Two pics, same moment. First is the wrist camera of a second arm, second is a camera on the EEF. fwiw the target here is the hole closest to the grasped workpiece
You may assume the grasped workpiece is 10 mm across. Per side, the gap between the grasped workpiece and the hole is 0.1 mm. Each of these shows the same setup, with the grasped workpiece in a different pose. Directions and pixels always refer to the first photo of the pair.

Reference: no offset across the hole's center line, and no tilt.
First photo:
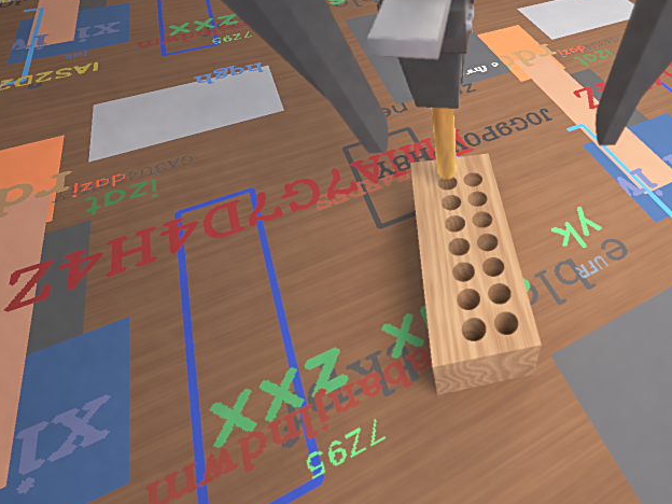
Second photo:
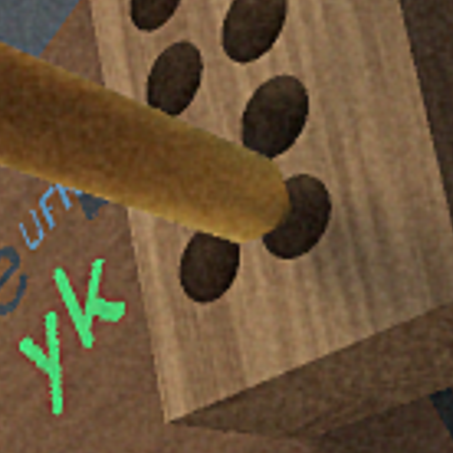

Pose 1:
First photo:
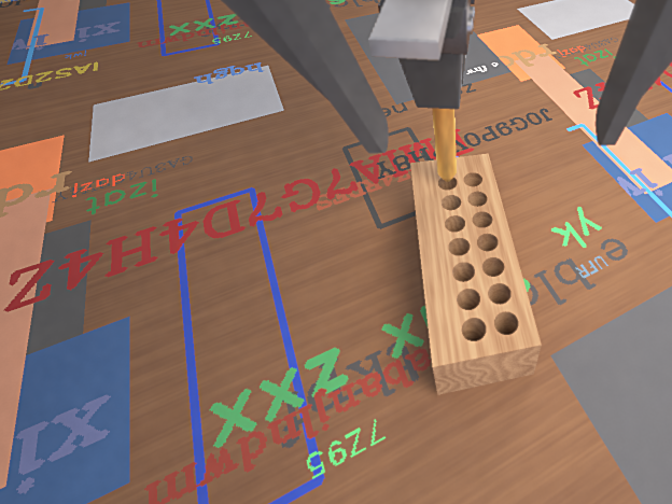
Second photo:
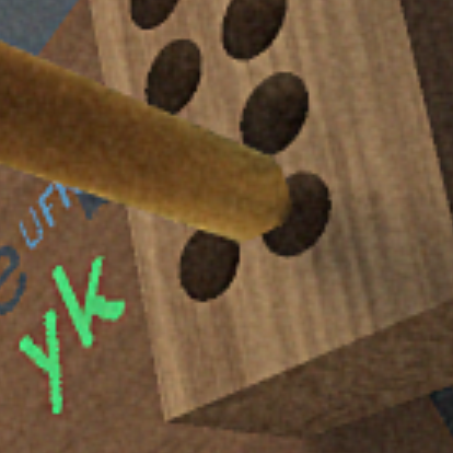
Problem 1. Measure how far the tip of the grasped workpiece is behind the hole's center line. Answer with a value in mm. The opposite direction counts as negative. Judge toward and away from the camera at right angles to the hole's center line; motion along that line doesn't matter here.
0
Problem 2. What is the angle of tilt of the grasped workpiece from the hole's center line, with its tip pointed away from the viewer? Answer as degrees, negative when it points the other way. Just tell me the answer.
-0.1
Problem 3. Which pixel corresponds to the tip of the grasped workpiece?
[447, 178]
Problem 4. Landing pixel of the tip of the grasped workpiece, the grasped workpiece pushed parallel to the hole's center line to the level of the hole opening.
[447, 182]

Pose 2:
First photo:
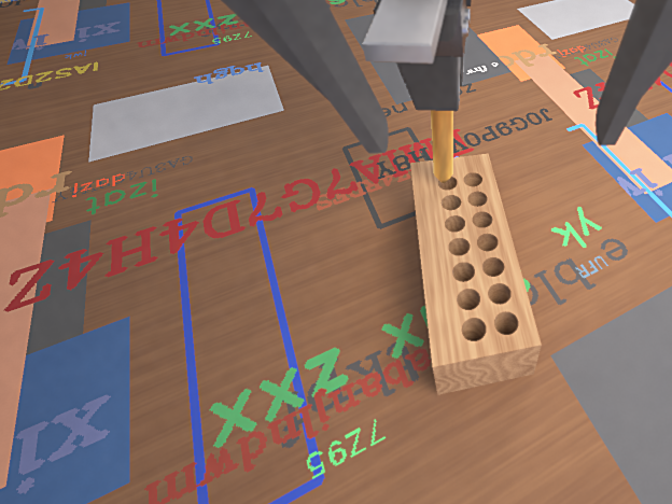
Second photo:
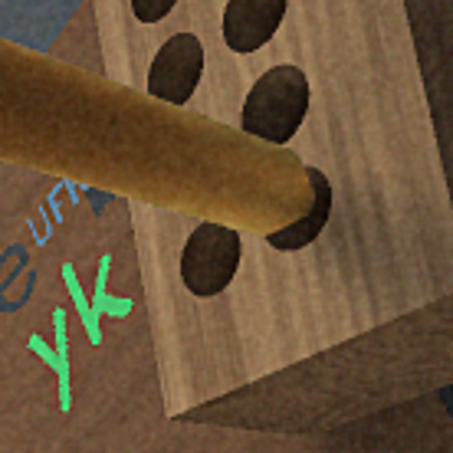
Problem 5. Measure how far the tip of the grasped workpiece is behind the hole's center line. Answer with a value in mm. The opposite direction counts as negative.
0
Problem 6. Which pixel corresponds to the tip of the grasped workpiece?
[443, 180]
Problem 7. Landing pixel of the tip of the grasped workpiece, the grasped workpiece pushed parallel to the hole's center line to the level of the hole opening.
[443, 182]

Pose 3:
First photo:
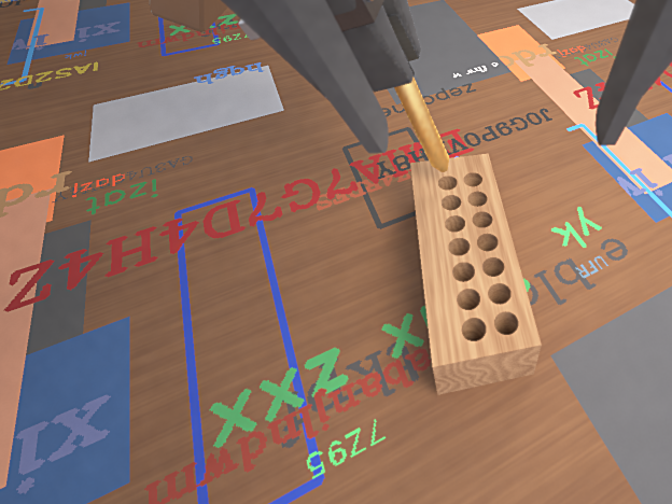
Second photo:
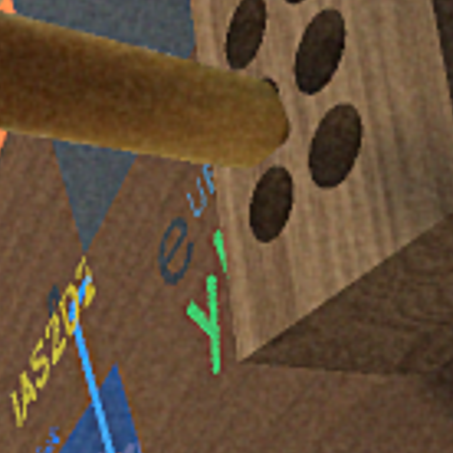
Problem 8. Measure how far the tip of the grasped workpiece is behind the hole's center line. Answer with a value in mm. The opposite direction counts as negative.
0
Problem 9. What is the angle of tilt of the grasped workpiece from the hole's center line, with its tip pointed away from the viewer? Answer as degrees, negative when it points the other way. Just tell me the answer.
-11.7
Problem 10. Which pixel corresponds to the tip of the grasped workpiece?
[444, 170]
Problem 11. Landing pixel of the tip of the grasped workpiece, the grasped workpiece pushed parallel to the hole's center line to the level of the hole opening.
[445, 182]
